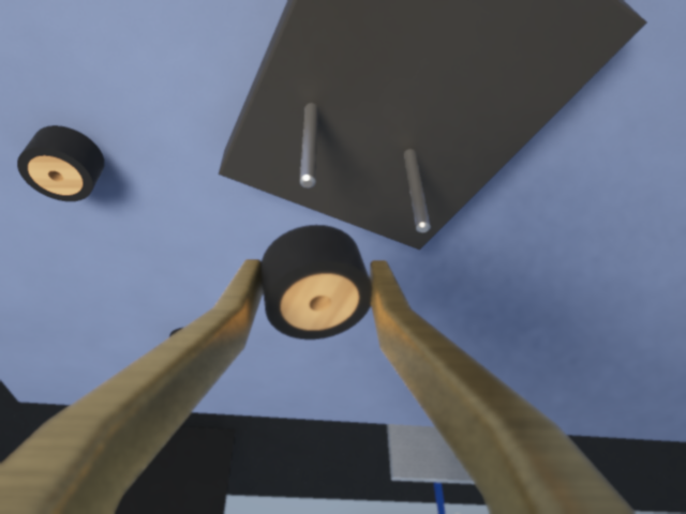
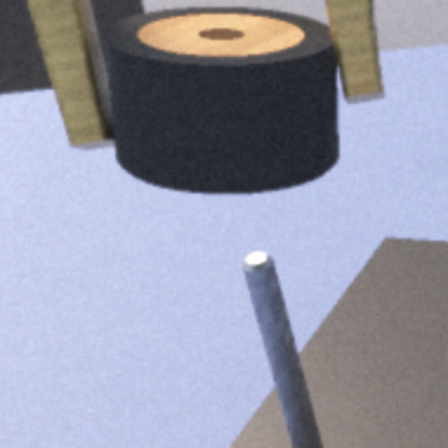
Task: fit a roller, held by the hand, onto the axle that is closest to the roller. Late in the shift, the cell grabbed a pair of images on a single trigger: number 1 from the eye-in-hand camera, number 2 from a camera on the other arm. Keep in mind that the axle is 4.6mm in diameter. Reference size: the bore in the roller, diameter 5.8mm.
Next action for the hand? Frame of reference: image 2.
Swing the roller's back end 12 degrees left and 8 degrees to the near side, pivoting on its leading end. Shift the roller 12 mm to the far side. Then guide it straight on.
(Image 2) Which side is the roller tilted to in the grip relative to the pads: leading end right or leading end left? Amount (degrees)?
left, 11 degrees
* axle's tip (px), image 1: (307, 183)
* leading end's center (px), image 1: (310, 263)
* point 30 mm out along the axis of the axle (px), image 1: (303, 261)
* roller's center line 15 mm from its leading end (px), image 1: (319, 301)
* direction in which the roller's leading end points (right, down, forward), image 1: [-0.19, -0.63, 0.76]
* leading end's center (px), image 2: (229, 160)
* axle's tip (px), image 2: (256, 258)
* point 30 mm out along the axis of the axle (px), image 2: (201, 57)
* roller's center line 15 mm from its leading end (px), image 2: (221, 41)
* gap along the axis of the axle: 21 mm
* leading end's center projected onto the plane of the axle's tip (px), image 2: (267, 299)
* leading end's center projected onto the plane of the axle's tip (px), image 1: (312, 212)
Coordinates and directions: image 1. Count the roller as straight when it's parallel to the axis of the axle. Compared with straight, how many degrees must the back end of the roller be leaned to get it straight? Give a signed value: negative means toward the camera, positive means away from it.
+10°
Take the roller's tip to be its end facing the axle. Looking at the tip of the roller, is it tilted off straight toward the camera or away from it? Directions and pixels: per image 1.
Away
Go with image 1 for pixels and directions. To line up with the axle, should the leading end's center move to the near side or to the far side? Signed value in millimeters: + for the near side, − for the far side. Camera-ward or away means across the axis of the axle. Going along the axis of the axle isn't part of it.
12
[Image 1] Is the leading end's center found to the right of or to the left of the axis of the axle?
right
